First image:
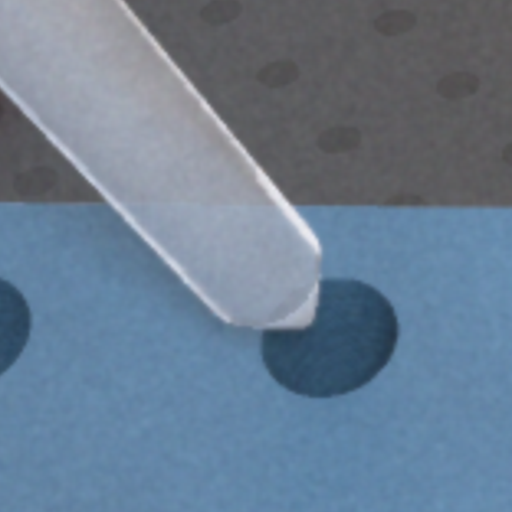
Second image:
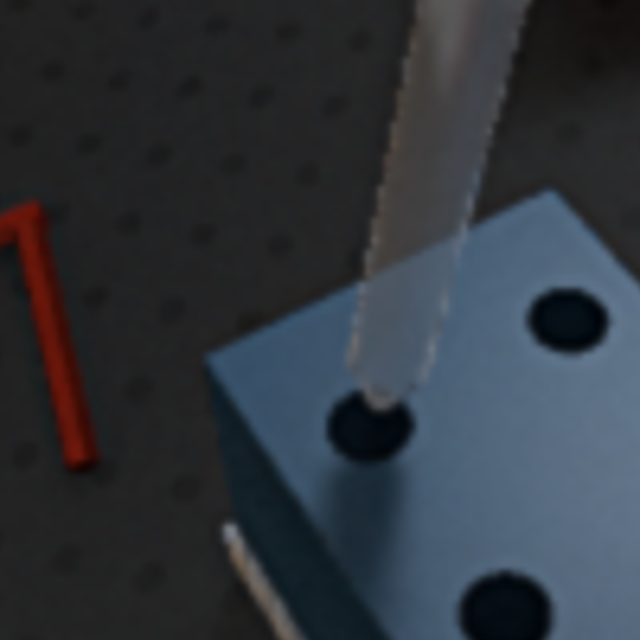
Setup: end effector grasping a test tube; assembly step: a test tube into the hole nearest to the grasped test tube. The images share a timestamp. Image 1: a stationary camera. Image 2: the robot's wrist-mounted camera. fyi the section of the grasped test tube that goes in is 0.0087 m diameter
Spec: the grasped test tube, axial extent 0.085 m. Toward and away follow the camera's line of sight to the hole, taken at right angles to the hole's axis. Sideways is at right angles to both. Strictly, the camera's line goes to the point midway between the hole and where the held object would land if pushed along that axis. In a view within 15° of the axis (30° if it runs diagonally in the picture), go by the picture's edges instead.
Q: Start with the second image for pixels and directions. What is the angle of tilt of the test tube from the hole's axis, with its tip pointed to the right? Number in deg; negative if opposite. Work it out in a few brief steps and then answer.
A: Tip at (379, 402)
50 mm back along its center line: (454, 78)
If it were straight, that would be at (364, 77)
The difference has a component of 90.5 px to the right
At about 11.54 px/mm, that's 90.5 / 11.54 = 7.8 mm
Its rear end leans asin(7.8 / 50) = 9° that way, so its tip points to the left
Final answer: -9
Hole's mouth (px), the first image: (329, 337)
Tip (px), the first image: (300, 314)
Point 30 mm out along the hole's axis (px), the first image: (210, 93)
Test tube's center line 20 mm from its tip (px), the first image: (191, 190)
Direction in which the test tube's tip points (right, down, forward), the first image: [0.18, 0.31, 0.93]
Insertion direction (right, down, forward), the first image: [0.10, 0.44, 0.89]
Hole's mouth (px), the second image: (370, 425)
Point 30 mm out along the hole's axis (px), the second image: (360, 257)
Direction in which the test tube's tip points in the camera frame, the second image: [-0.19, 0.66, 0.72]
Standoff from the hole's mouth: 4.8 mm
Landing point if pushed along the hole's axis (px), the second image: (380, 426)
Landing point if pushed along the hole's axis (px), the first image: (317, 348)
